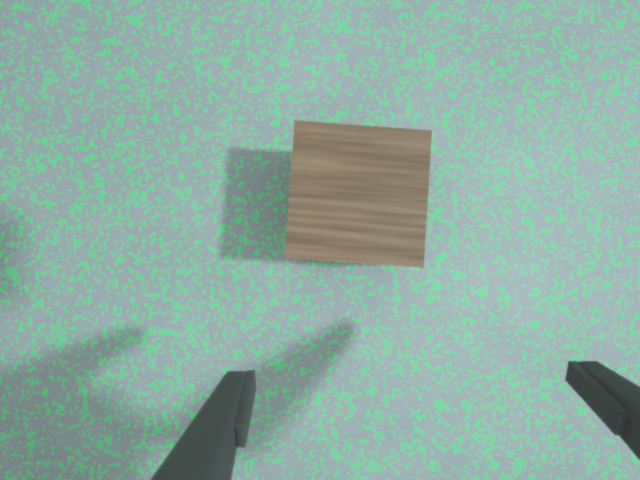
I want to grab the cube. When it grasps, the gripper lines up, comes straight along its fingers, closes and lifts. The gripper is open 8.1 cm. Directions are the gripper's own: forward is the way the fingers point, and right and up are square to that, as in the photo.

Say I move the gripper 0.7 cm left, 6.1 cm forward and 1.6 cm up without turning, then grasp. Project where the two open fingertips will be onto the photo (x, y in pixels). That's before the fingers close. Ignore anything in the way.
(252, 244) and (465, 239)

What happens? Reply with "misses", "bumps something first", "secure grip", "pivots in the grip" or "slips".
secure grip

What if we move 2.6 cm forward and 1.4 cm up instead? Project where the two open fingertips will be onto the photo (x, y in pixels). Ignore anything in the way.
(263, 288) and (525, 281)

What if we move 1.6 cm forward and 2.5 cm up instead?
(257, 265) and (547, 258)

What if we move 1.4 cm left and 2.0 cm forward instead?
(217, 339) and (484, 332)

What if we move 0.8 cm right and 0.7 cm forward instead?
(288, 361) and (579, 353)
